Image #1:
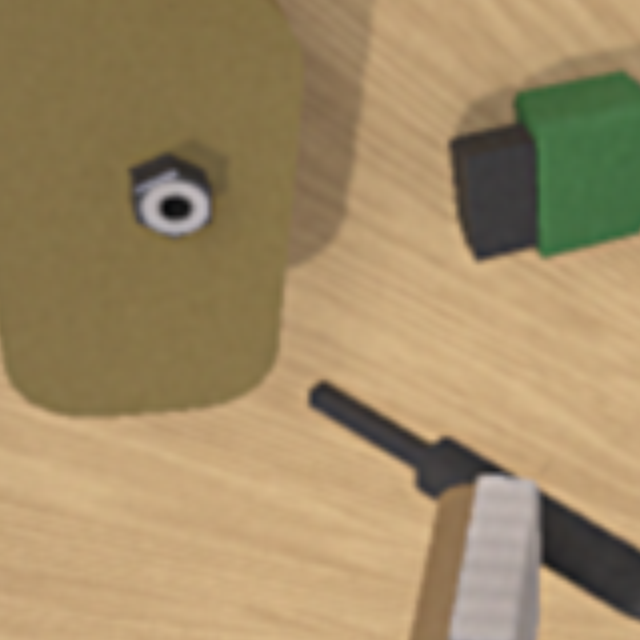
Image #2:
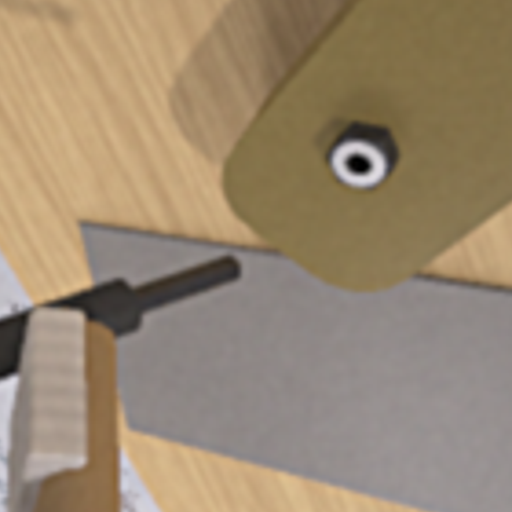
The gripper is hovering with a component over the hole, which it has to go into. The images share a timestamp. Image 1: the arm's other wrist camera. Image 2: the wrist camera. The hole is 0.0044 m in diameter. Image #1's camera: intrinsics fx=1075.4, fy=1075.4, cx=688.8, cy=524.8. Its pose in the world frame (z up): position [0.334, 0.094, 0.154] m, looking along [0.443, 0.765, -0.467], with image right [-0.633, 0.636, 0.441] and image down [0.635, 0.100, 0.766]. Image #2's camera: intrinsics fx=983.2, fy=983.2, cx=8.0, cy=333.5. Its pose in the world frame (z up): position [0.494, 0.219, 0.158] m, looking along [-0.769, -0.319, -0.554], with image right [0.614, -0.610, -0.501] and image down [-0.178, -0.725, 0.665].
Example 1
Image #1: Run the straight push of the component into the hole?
No. Tilt the component's tail end 32° left and 2° toward the camera, pivoting on its tip. Move the component 8.1 mm left and 3.2 mm toward the camera. Then slide it straight in.
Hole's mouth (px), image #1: (175, 208)
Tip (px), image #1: (315, 392)
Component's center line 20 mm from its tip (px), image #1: (447, 471)
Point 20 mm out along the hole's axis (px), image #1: (211, 310)
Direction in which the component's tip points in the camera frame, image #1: [-0.85, -0.49, 0.20]
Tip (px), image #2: (235, 266)
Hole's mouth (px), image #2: (358, 164)
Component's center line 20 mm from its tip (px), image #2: (113, 309)
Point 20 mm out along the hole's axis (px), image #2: (317, 242)
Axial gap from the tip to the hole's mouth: 34.6 mm
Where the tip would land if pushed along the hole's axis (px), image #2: (317, 128)
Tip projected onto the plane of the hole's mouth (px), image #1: (244, 212)
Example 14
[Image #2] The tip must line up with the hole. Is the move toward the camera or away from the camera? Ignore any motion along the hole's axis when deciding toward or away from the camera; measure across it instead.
Away
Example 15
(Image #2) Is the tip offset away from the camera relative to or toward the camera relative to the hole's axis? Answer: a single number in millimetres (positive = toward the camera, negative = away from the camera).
+2.7
